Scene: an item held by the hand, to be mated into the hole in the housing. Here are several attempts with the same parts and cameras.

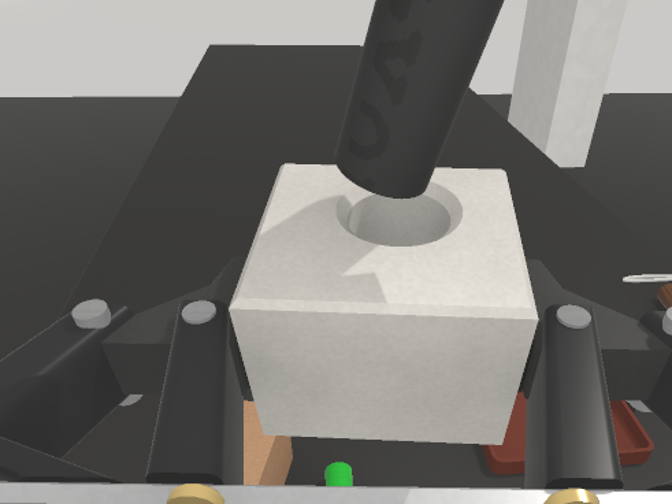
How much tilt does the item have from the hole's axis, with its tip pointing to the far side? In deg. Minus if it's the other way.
-1
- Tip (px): (380, 172)
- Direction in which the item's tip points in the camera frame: [-0.30, 0.67, 0.67]
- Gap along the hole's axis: 5.5 mm

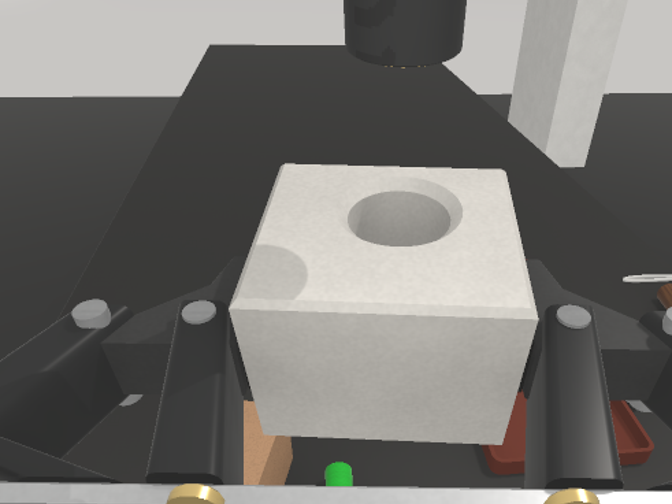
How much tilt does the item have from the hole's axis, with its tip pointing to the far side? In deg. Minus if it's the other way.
0
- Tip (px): (403, 48)
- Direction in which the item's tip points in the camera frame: [0.00, 0.70, 0.72]
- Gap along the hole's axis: 22.7 mm

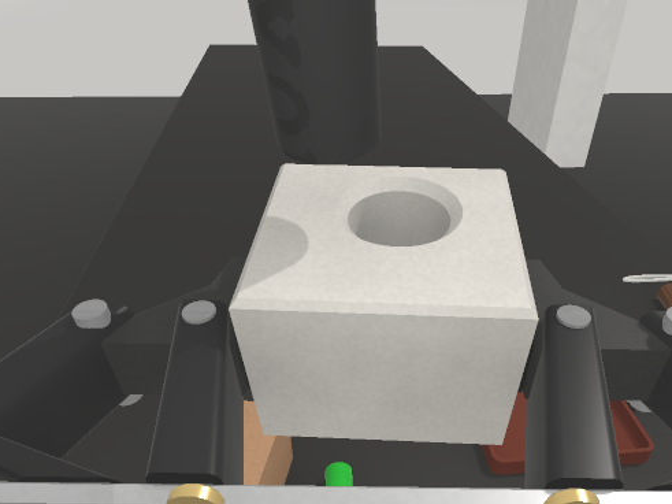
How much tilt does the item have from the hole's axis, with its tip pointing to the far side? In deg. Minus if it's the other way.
4
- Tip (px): (329, 138)
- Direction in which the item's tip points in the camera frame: [0.04, 0.64, 0.76]
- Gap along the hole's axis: 11.5 mm

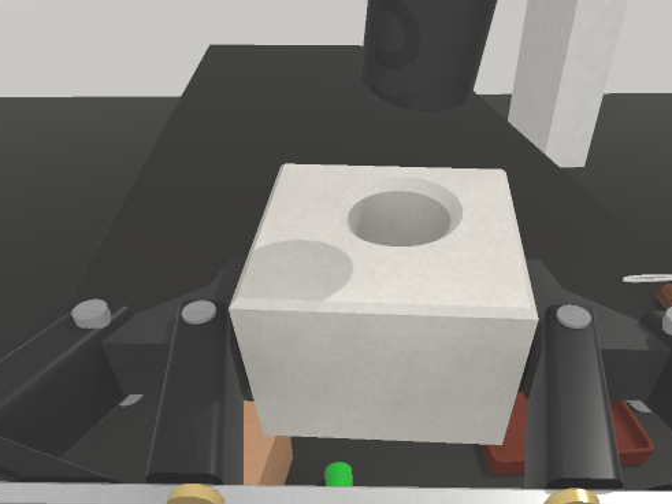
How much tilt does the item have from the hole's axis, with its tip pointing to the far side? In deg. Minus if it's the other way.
4
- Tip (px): (416, 84)
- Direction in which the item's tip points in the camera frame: [-0.14, 0.63, 0.76]
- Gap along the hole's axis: 18.9 mm

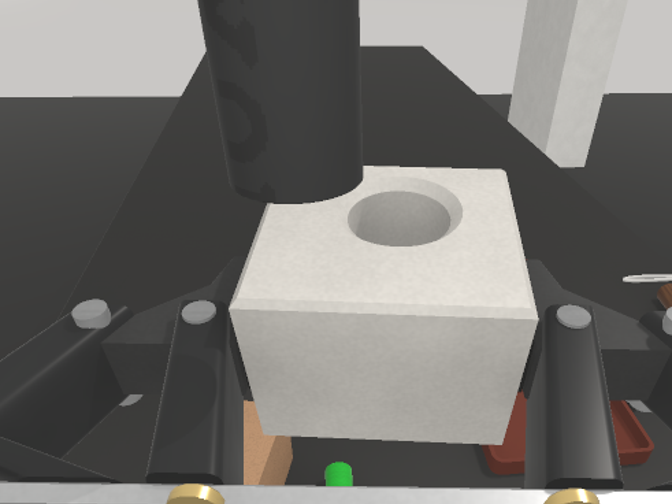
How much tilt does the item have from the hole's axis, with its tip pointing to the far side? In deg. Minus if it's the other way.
-9
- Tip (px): (297, 180)
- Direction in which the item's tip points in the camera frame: [0.00, 0.80, 0.59]
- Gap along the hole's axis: 15.3 mm

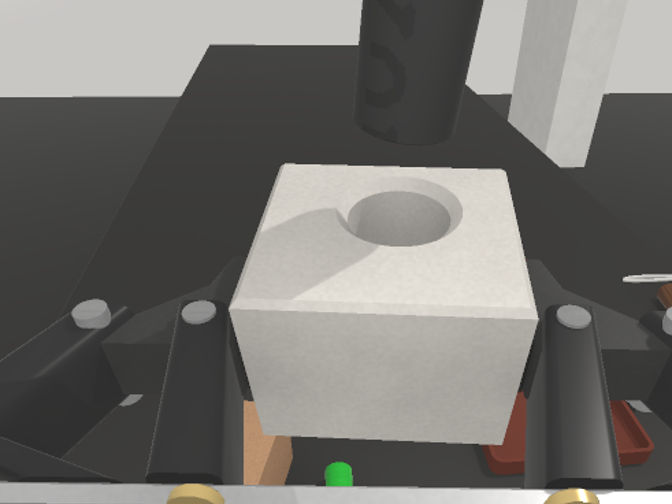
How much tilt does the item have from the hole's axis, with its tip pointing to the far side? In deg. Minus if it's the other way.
-3
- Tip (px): (403, 124)
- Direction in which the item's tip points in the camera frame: [-0.13, 0.72, 0.68]
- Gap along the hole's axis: 12.4 mm

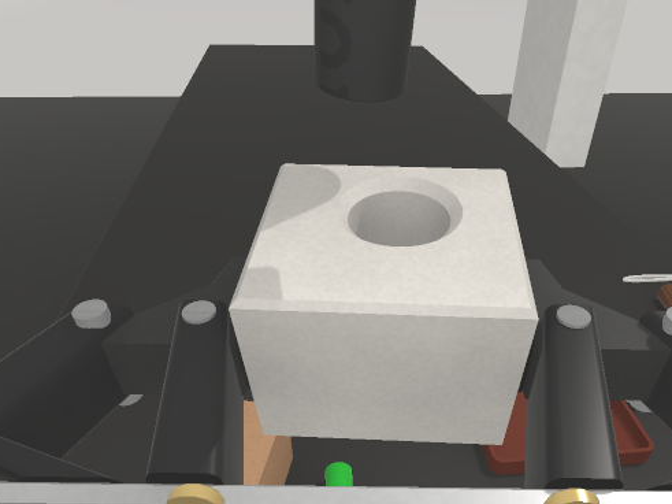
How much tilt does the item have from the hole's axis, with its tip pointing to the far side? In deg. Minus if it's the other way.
-1
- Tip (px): (360, 85)
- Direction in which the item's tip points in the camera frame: [-0.09, 0.71, 0.70]
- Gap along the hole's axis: 12.6 mm

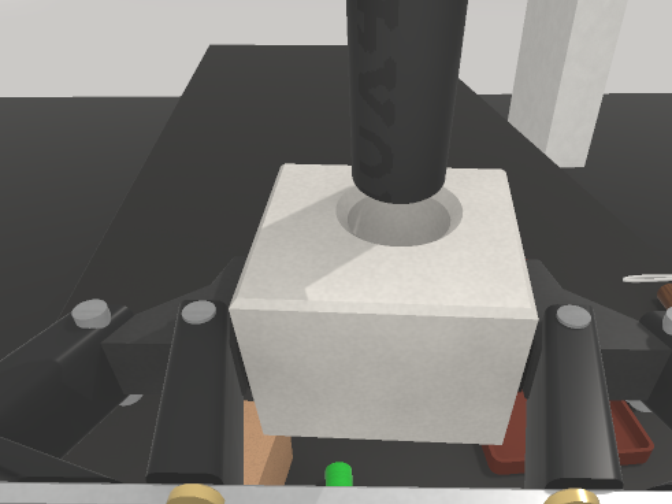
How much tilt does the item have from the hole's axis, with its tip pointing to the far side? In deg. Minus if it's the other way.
6
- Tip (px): (398, 176)
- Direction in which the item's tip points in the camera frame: [-0.02, 0.61, 0.79]
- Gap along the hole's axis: 3.4 mm
